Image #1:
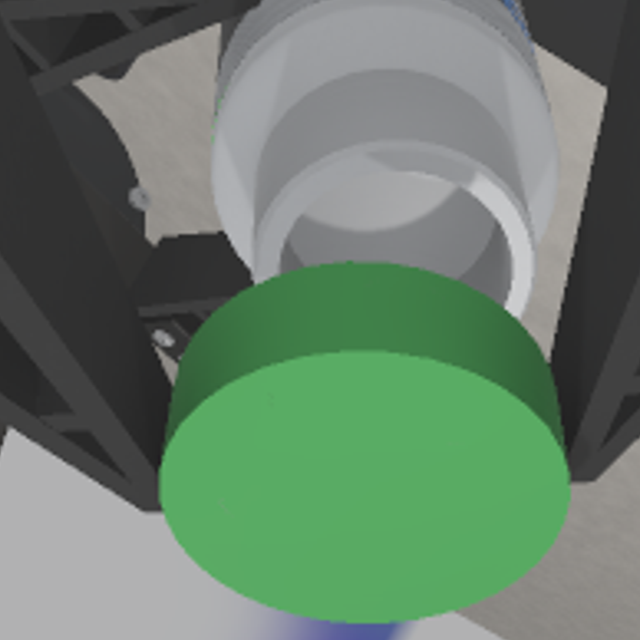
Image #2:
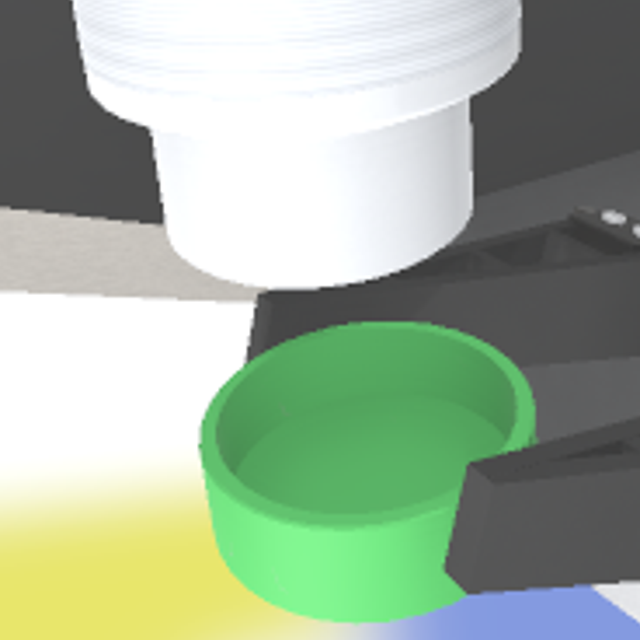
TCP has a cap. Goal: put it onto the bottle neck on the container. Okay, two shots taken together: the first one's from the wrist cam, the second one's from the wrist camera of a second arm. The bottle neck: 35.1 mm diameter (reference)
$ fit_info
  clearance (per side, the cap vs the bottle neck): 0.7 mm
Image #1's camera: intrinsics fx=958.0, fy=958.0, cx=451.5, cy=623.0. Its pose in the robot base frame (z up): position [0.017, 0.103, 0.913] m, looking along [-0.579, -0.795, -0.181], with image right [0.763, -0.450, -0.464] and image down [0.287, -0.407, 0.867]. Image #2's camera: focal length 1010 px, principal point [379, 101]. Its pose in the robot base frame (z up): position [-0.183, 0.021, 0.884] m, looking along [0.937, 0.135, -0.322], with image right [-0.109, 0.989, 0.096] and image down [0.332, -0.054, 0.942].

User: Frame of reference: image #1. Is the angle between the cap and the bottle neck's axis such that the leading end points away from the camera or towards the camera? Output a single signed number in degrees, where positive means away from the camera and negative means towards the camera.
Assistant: 0
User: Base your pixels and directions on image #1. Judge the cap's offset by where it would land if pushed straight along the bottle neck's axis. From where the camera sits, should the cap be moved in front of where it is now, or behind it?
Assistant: behind
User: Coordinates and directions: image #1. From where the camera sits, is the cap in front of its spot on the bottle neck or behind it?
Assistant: in front
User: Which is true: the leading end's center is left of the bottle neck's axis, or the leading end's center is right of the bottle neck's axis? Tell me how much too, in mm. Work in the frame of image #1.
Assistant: Left, 5 mm
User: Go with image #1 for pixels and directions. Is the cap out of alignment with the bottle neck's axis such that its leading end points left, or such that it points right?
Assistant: Right
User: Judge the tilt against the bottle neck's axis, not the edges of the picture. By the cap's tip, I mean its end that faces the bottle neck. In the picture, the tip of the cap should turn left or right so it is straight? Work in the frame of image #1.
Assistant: left
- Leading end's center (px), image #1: [368, 423]
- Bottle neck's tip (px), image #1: [397, 281]
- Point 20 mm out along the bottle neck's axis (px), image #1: [408, 394]
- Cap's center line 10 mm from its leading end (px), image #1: [368, 493]
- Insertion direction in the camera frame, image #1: [-0.09, -0.83, 0.55]
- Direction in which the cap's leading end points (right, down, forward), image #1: [-0.05, -0.83, 0.55]
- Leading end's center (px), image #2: [366, 408]
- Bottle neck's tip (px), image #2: [321, 211]
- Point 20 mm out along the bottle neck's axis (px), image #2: [335, 359]
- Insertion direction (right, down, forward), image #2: [-0.07, -0.93, -0.35]
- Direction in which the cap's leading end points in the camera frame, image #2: [-0.09, -0.95, -0.31]
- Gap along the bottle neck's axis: 25 mm
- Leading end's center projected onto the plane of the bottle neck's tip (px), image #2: [350, 222]
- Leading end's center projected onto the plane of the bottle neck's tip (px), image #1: [359, 277]
